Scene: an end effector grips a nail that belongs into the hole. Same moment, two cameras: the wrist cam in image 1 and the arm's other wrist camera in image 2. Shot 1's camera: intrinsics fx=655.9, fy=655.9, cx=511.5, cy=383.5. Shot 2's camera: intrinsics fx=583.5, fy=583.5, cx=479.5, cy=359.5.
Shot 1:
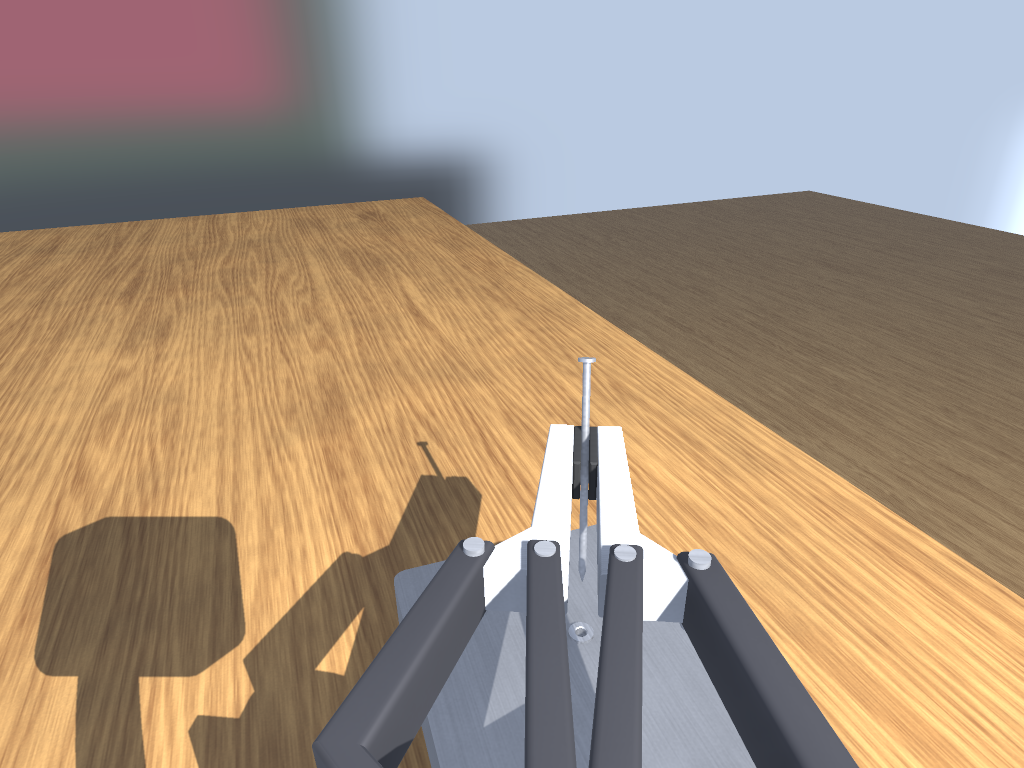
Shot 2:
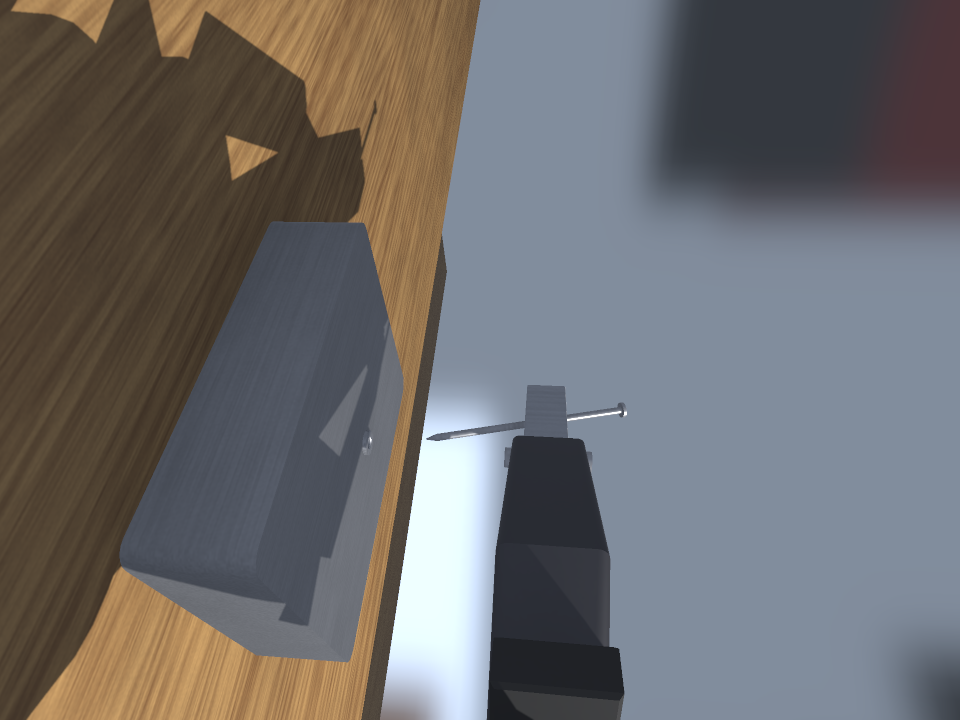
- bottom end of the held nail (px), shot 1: (582, 581)
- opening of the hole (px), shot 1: (581, 631)
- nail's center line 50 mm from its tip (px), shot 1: (585, 411)
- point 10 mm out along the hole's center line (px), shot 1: (582, 606)
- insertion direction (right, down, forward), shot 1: [0.02, 0.90, 0.44]
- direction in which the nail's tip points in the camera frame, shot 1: [-0.01, 0.99, 0.13]
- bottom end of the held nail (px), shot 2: (425, 439)
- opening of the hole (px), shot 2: (369, 442)
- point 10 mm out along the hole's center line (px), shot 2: (402, 444)
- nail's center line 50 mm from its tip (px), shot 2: (579, 416)
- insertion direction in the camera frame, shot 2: [-1.00, -0.03, 0.08]
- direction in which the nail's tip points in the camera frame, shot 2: [-0.97, 0.12, -0.20]
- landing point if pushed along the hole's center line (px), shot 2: (372, 436)
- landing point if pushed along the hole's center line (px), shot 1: (580, 623)
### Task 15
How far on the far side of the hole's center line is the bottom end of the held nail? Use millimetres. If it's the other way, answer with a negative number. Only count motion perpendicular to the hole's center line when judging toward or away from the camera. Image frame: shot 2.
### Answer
+2.3
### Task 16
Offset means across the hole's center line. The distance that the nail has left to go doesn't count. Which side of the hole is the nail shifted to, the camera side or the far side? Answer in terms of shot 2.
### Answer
The far side, 2.3 mm.
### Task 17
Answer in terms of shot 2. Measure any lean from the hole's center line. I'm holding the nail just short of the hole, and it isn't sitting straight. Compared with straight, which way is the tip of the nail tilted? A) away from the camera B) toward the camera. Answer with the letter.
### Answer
B
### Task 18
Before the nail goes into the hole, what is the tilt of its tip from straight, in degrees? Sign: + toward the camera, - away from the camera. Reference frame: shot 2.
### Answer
+14.8°
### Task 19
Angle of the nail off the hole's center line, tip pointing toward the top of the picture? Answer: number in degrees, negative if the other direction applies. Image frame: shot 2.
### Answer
-10.9
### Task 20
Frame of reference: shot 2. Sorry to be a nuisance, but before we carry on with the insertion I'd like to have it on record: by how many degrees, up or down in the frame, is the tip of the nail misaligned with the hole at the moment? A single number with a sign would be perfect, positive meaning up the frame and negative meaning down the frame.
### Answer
-10.9°
